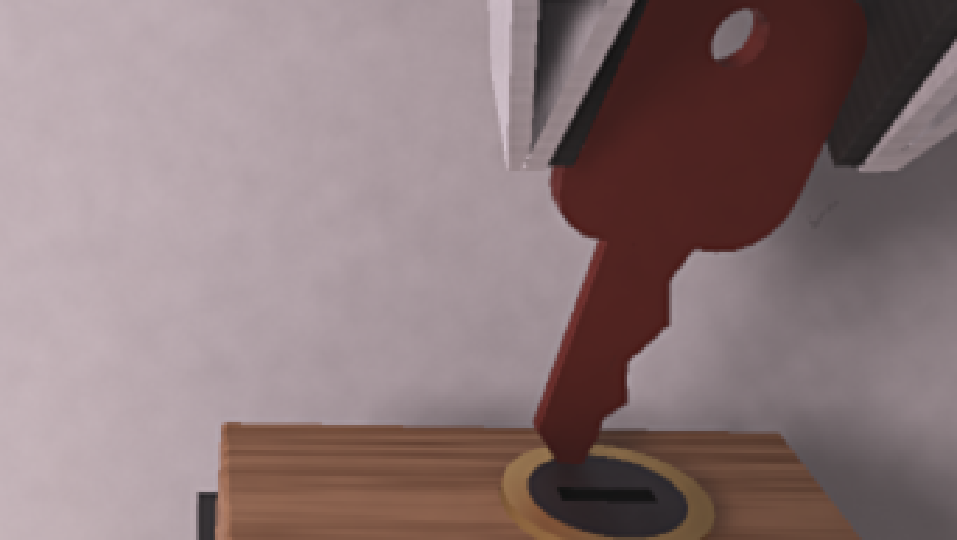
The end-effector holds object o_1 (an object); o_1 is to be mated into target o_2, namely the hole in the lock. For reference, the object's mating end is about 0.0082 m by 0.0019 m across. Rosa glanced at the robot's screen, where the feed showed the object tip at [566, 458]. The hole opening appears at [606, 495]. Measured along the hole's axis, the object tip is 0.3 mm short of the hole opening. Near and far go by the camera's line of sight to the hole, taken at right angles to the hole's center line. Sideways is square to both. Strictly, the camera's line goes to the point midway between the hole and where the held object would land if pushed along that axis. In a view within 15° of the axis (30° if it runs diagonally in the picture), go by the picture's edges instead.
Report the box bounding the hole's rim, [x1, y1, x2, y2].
[555, 487, 658, 502]
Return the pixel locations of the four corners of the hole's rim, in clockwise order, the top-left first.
[555, 487], [650, 488], [658, 502], [561, 501]
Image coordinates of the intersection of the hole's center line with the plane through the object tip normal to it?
[607, 492]
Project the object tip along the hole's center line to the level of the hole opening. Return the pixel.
[566, 461]
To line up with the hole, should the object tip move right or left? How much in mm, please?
right, 4.3 mm
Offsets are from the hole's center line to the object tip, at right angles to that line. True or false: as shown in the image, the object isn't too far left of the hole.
False
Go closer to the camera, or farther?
Closer.
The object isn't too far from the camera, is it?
Yes, it is.
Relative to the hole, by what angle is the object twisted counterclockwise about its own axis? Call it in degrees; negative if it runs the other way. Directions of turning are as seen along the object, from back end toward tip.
2
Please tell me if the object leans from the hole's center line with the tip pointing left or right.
left
